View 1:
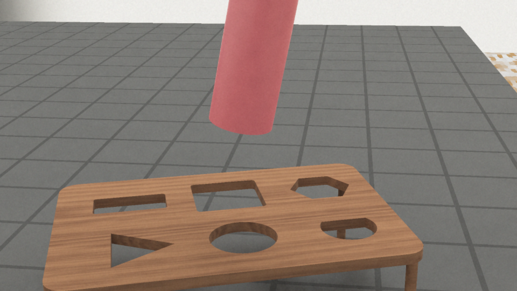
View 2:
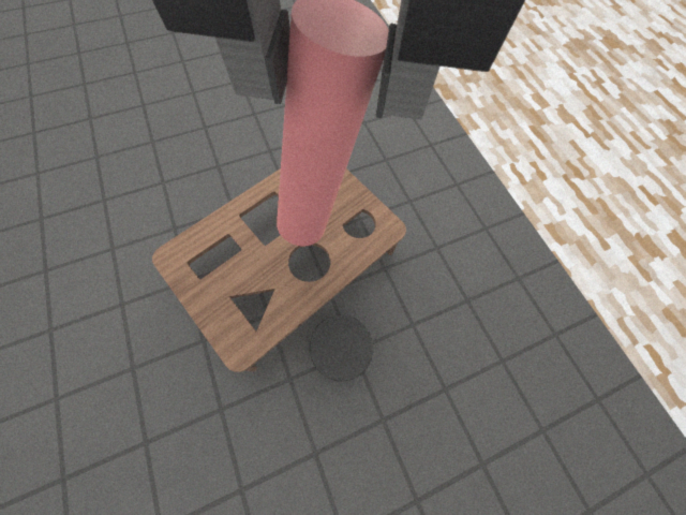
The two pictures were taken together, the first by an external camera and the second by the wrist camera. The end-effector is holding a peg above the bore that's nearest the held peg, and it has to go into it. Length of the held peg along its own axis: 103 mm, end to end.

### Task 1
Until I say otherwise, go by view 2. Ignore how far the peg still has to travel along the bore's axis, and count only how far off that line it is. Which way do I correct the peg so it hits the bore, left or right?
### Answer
right
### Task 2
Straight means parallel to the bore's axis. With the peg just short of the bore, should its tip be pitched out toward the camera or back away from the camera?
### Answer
Back away from the camera
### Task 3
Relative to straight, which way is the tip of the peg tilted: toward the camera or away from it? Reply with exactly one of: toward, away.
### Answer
toward
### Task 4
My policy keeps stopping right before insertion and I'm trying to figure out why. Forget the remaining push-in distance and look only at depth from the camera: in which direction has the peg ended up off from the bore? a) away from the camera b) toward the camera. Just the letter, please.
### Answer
a
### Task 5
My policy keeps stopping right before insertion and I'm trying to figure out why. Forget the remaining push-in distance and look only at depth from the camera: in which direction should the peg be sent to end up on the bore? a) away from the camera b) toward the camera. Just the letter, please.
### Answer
b
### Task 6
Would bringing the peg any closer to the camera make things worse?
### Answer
No
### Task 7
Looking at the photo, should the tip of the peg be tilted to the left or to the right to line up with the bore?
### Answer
To the right.
